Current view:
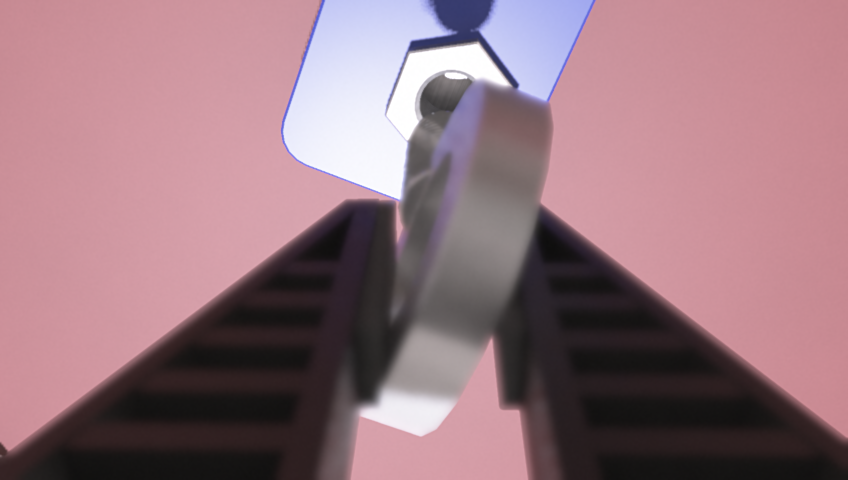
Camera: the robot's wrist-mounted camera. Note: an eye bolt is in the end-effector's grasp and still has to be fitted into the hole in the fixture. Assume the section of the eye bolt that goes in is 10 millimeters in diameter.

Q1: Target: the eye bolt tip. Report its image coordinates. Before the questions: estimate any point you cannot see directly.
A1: (444,146)
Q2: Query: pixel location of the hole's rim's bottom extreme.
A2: (450,137)
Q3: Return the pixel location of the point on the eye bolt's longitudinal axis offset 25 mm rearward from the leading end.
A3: (445,212)
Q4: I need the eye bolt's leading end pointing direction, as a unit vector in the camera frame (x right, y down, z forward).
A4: [0.01, -0.39, 0.92]
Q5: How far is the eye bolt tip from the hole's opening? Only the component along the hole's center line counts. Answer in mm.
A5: Hard to tell from nearly end-on: about 20 to 35 mm. A look from the side would settle it.
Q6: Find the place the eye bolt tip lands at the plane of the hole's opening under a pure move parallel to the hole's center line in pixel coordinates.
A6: (444,94)
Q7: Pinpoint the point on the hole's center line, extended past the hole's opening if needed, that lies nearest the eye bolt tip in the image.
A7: (453,161)
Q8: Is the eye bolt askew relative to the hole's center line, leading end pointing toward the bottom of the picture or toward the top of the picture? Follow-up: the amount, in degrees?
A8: 0.9° down
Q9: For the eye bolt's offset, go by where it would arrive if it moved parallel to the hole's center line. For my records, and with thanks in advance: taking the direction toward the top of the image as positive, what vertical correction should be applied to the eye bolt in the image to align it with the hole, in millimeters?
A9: -2.1 mm
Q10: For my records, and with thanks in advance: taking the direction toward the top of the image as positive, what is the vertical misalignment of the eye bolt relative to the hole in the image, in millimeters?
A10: +2.1 mm
